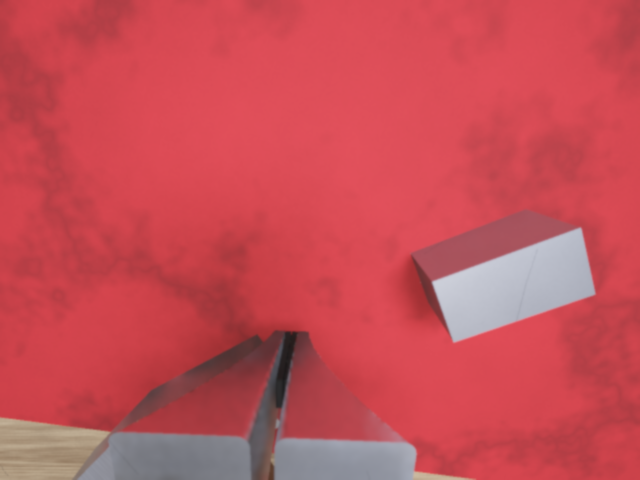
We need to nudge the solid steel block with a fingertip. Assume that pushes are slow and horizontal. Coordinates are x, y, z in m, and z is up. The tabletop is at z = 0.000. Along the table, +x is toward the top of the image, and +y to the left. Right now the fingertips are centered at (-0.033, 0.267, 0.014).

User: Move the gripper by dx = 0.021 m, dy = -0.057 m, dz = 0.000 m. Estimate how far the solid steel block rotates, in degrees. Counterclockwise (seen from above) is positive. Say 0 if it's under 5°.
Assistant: 0

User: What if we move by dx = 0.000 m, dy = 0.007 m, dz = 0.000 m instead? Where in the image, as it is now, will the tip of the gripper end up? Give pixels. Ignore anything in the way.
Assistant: (273, 342)

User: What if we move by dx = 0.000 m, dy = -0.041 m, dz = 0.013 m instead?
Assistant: (405, 364)
